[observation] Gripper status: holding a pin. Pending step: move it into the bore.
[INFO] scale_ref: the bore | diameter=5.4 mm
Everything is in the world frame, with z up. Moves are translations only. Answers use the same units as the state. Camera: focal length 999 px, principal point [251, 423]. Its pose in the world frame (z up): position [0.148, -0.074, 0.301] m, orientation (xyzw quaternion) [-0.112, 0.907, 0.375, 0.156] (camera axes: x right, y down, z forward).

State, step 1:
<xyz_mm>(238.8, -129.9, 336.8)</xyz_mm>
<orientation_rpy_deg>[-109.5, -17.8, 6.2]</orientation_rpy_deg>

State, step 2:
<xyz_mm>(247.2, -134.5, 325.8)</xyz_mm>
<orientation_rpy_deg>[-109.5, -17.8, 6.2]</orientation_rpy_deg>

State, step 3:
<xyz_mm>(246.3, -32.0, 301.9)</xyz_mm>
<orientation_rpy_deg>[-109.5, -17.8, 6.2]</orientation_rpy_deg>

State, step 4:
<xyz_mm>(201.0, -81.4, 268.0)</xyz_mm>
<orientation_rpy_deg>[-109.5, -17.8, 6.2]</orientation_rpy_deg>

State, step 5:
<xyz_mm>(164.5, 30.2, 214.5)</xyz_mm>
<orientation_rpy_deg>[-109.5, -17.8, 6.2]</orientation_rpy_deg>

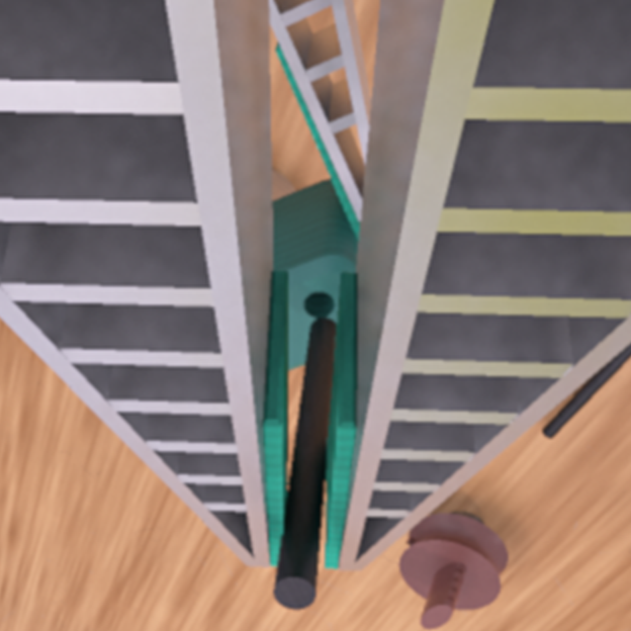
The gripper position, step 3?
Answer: (246.3, -32.0, 301.9)
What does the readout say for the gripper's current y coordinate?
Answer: 30.2 mm
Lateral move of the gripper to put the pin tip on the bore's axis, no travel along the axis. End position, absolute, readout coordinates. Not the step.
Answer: (165.7, 28.3, 214.6)
